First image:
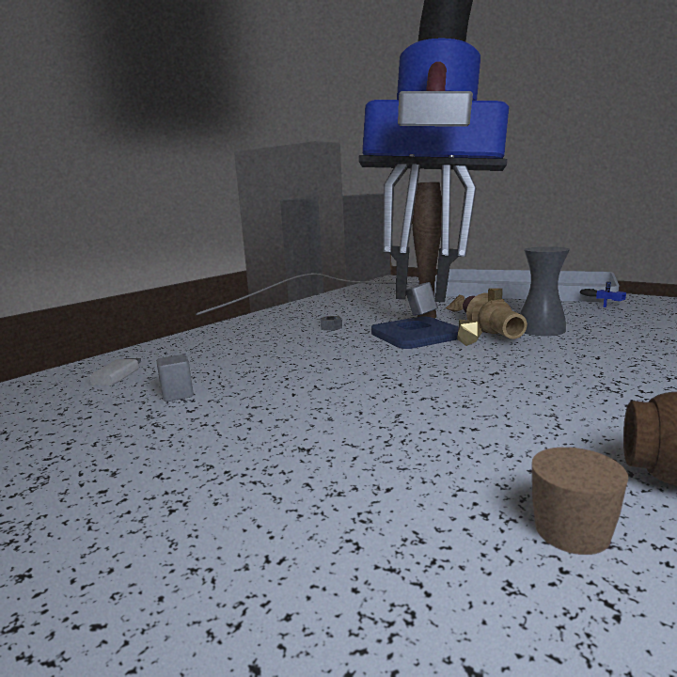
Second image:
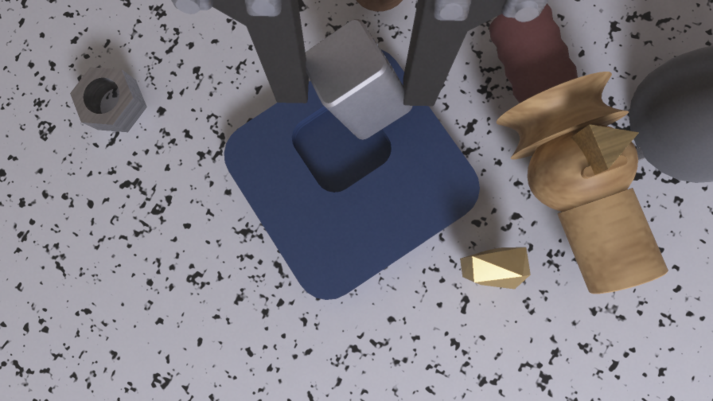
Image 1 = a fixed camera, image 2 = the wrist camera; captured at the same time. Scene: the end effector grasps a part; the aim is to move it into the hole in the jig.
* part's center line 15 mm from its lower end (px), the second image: (356, 79)
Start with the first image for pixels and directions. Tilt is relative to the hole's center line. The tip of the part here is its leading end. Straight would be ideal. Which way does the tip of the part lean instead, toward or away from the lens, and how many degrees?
Toward the lens, 7.9°
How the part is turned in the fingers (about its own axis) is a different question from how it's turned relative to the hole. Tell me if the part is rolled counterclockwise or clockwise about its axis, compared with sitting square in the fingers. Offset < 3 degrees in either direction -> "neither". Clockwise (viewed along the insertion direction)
counterclockwise
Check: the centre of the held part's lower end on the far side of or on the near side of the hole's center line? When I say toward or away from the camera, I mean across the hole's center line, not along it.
far side
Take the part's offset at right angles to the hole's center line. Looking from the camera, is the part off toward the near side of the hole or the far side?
Far side
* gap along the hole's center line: 9.9 mm
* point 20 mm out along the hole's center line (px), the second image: (334, 126)
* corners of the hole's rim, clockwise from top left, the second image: (284, 132), (353, 86), (399, 153), (329, 200)
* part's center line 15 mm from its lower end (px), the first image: (420, 296)
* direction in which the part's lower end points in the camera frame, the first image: [0.33, 0.94, 0.11]
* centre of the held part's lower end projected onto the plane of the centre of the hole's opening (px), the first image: (425, 322)
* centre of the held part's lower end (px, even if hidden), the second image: (374, 101)
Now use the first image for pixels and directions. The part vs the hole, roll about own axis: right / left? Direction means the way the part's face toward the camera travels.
left
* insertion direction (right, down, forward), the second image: [0.07, 0.12, 0.99]
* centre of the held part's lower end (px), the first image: (425, 311)
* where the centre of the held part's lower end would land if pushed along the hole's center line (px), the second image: (375, 111)
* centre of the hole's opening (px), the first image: (413, 325)
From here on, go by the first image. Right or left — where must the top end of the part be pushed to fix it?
It must be pushed to the right.
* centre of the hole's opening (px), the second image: (341, 142)
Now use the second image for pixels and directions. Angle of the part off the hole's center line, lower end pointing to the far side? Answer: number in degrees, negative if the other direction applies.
-11.7
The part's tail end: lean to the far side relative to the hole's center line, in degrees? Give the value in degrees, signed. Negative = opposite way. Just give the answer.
11.7
